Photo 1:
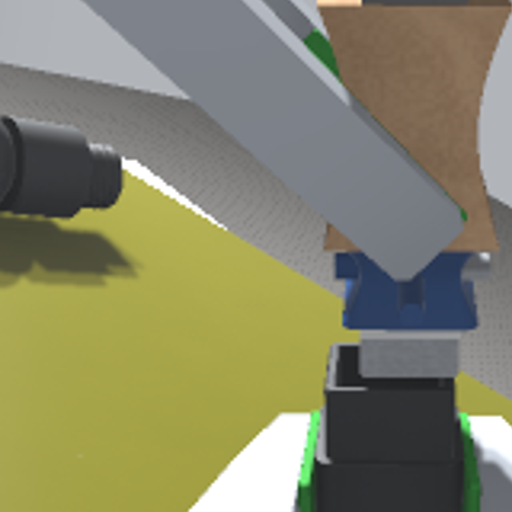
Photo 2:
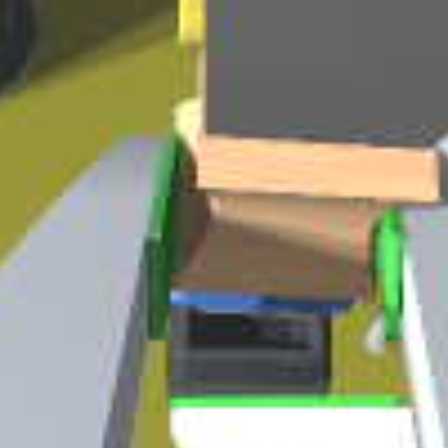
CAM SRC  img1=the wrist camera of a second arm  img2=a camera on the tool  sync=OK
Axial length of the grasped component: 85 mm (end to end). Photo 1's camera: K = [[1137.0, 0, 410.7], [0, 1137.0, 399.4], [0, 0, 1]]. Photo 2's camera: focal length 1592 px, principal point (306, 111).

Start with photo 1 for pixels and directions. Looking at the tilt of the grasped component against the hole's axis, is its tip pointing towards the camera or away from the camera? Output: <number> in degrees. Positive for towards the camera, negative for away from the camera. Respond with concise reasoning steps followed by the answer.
Tip at (408, 355)
30 mm back along its center line: (411, 150)
If it were straight, that would be at (411, 144)
The difference has a component of 4.8 px towards the camera
At about 1.66 px/mm, that's 4.8 / 1.66 = 2.9 mm
Its back end leans asin(2.9 / 30) = 6° that way, so its tip points away from the camera
=> -6
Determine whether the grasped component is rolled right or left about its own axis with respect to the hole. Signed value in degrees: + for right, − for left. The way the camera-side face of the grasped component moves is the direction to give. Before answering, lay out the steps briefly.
Across its tip, its midline runs from (364, 355) to (453, 356)
Matched to the hole, that would run from (364, 355) to (453, 356)
So it's rolled about 0°
=> 0
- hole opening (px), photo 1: (390, 365)
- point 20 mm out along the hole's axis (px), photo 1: (390, 229)
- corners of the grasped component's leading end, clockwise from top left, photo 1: (365, 335), (451, 335), (455, 377), (363, 377)
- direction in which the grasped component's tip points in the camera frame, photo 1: [-0.01, 0.86, 0.50]
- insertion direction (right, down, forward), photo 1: [-0.01, 0.91, 0.42]
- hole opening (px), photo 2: (252, 288)
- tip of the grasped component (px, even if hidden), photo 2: (252, 263)
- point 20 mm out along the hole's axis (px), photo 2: (257, 229)
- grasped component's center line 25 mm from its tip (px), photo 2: (280, 186)
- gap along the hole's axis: 1.5 mm
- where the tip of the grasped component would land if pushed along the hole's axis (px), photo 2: (251, 267)
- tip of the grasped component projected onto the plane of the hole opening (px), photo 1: (408, 365)
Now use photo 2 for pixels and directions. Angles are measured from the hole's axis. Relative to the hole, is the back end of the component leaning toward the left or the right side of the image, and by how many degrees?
Toward the right side, 6 degrees
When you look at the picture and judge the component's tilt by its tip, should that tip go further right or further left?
The tip should go further right.
